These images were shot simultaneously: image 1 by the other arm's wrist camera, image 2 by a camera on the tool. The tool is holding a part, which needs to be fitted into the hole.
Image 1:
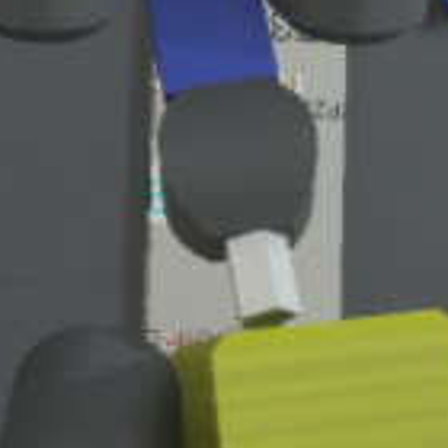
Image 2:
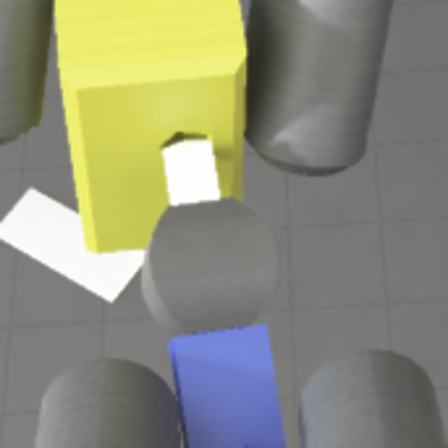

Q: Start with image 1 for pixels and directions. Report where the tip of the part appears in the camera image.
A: (268, 319)
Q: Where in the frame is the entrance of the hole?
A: (268, 331)
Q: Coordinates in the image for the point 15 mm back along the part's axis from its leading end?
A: (231, 141)
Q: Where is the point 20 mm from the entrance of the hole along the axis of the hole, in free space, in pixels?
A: (239, 73)
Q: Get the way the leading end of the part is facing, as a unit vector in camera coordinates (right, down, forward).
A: [0.20, 0.87, -0.46]
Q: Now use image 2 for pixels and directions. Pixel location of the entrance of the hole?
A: (186, 146)
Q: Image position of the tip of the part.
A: (188, 146)
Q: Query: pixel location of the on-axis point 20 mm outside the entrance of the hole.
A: (208, 326)
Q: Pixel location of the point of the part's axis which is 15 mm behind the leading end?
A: (210, 293)
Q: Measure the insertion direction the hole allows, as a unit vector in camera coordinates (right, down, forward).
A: [-0.12, -0.83, 0.54]
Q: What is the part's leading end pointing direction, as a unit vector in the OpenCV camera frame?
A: [-0.16, -0.95, 0.26]
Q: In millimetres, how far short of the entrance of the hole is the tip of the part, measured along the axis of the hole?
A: 0.9 mm
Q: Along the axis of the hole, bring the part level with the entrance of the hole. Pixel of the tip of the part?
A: (187, 139)
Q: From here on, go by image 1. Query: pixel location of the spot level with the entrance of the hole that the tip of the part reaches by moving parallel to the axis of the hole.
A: (269, 330)
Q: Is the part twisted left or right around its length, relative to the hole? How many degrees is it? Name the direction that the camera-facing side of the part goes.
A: 5 degrees left
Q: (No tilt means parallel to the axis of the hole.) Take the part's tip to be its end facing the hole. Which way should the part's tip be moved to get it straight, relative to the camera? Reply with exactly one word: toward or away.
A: away
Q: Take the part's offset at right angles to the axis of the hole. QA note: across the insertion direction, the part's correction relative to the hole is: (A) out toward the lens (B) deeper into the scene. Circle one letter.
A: B
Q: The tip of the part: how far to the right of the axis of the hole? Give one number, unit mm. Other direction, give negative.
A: 0.1
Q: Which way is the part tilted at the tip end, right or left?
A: Right
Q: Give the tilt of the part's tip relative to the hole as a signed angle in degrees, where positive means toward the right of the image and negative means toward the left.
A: +5°
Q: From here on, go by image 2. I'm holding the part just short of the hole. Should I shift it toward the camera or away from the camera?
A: I should shift it away from the camera.
